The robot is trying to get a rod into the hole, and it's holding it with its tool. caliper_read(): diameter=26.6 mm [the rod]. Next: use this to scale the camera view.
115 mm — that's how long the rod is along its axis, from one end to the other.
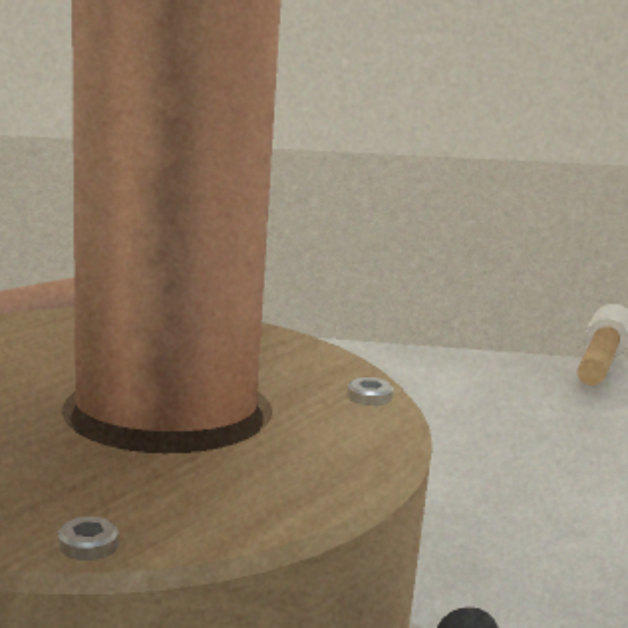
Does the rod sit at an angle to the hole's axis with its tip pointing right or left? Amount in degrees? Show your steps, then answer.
Tip at (166, 399)
50 mm back along its center line: (175, 30)
If it were straight, that would be at (167, 31)
The difference has a component of 8.5 px right
At about 7.87 px/mm, that's 8.5 / 7.87 = 1.1 mm
Its back end leans asin(1.1 / 50) = 1° that way, so its tip points left
Final answer: Left, 1 degree

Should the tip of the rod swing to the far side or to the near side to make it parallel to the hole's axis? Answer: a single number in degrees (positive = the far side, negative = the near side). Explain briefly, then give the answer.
If it were straight, the rod would be seen about 67° from end-on
It's seen about 71° from end-on
Its back end leans 71 - 67 = 4° to the far side, so its tip points to the near side
Final answer: 4

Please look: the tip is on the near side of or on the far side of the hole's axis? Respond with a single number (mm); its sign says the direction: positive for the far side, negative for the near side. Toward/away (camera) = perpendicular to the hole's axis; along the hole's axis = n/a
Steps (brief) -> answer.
Tip at (166, 399), hole at (167, 408)
Gap along the axis ≈ 1.3 mm
Pushed straight in, it lands at (166, 408)
Its miss has a component of 0.0 px to the near side
Scale that way ≈ 2.69 px/mm
Offset = 0.0 / 2.69 = 0.0 mm
Final answer: 0.0

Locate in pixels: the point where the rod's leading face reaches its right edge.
(256, 402)

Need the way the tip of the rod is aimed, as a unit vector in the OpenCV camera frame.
[-0.04, 0.92, 0.39]

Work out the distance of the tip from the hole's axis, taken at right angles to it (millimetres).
0.2 mm
